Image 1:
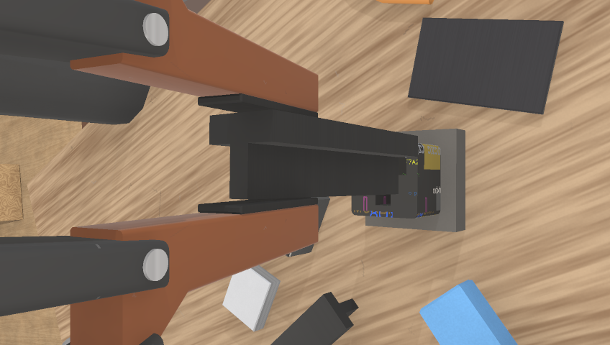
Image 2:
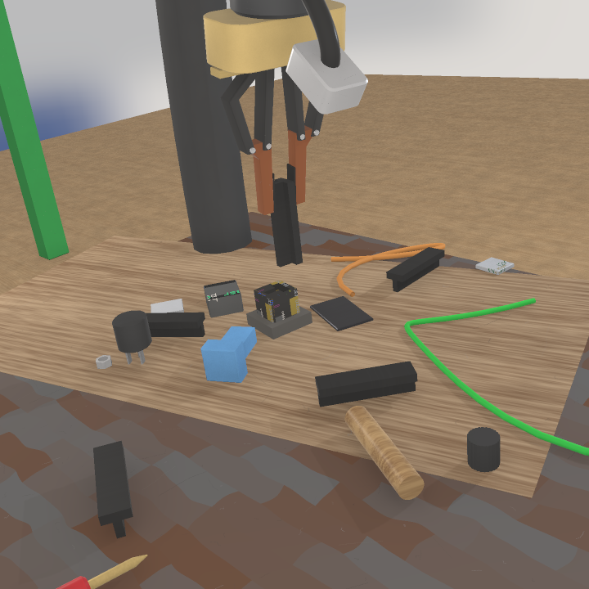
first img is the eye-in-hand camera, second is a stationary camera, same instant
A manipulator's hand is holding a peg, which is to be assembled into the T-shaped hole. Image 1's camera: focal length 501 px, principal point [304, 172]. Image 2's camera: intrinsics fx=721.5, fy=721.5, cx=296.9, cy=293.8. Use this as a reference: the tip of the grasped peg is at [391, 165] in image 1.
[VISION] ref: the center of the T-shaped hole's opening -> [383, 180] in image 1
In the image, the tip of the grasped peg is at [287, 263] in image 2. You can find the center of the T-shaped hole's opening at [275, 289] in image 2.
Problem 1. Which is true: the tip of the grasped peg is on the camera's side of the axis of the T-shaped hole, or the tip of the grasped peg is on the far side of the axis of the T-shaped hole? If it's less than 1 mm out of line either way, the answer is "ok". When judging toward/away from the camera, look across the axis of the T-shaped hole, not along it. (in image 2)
camera's side
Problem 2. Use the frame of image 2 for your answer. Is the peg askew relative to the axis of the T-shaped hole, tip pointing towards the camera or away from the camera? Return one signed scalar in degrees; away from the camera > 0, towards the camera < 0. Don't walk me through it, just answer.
0
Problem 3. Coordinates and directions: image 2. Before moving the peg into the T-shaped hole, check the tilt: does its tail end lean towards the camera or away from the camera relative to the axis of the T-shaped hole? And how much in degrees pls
0°
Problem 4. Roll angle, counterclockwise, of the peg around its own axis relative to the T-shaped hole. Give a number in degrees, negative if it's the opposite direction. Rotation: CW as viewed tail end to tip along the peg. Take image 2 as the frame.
0
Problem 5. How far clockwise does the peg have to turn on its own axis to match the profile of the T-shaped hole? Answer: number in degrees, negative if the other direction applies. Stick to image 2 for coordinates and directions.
0
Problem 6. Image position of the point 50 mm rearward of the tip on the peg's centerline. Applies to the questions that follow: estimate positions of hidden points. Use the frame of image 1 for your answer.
[304, 159]
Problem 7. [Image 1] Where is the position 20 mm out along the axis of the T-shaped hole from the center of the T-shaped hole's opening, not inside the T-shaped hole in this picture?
[358, 180]
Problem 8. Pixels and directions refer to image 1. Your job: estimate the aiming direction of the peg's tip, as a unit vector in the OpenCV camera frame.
[0.60, 0.02, 0.80]
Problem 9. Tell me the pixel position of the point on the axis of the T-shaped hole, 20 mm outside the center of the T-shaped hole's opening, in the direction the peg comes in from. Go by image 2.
[272, 269]
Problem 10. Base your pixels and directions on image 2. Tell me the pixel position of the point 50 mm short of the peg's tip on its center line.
[281, 209]
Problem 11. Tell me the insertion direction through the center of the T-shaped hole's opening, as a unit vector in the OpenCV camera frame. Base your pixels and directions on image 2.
[0.11, 0.90, 0.41]
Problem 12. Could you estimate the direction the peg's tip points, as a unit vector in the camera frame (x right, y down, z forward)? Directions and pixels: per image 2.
[0.10, 0.91, 0.41]
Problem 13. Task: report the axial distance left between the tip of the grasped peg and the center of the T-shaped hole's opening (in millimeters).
29.9 mm
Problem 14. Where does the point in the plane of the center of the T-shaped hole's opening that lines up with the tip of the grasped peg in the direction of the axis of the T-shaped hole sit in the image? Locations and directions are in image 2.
[291, 293]
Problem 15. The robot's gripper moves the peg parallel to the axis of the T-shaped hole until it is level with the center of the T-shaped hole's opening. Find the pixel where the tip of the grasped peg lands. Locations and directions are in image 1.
[426, 166]
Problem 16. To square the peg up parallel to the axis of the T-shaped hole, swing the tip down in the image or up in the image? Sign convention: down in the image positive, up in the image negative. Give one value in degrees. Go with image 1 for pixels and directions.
-1
